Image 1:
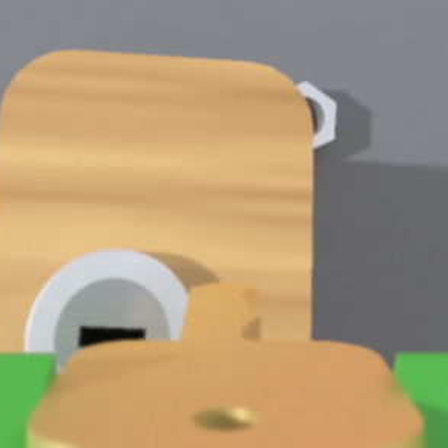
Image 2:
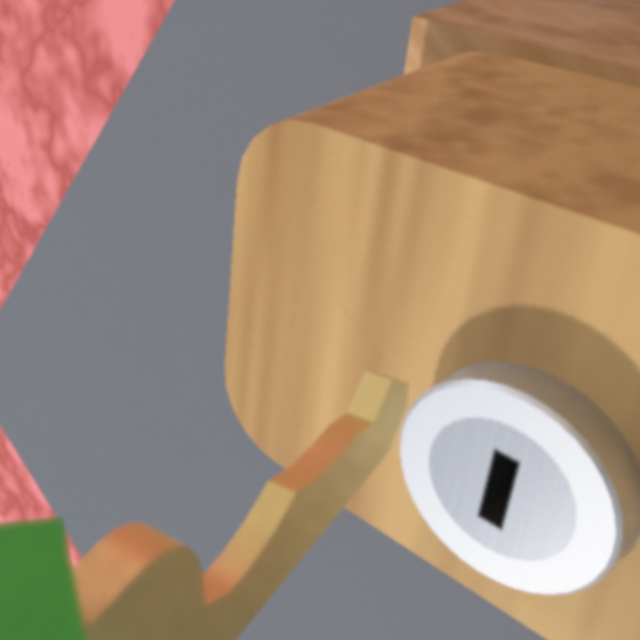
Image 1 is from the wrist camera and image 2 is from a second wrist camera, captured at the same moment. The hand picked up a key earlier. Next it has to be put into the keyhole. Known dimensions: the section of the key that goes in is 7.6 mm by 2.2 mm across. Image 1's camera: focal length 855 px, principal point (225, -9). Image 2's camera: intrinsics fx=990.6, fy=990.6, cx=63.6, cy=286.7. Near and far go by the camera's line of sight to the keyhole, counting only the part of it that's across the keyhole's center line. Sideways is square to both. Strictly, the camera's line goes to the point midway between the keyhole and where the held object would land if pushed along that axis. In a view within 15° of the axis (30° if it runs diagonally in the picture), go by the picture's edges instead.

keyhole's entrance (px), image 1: (112, 337)
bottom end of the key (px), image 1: (225, 292)
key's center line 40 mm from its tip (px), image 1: (225, 411)
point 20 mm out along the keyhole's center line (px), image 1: (108, 353)
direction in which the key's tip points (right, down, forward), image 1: [0.00, 0.15, 0.99]
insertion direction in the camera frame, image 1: [-0.11, 0.31, 0.94]
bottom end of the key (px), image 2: (395, 389)
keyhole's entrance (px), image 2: (498, 489)
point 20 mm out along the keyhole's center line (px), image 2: (355, 607)
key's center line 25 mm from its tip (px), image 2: (215, 598)
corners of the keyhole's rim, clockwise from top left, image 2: (494, 447), (521, 461), (502, 530), (477, 515)
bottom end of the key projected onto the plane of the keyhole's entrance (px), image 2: (463, 345)
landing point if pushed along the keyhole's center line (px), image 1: (217, 290)
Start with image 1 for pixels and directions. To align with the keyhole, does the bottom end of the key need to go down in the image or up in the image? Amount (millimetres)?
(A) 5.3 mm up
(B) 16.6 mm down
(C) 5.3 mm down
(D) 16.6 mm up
C
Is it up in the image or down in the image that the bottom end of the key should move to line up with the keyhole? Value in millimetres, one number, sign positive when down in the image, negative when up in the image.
5.3
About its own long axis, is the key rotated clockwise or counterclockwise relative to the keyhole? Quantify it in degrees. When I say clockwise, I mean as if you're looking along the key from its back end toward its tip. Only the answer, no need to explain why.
counterclockwise, 3°
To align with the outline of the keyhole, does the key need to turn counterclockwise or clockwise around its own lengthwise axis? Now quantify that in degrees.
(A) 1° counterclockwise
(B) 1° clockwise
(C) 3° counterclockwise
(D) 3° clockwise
D
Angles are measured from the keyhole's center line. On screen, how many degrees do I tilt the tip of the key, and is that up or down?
9°, down
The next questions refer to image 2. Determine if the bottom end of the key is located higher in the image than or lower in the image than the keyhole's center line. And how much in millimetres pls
higher, 11.1 mm
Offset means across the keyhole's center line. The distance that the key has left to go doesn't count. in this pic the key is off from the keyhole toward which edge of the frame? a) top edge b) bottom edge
a
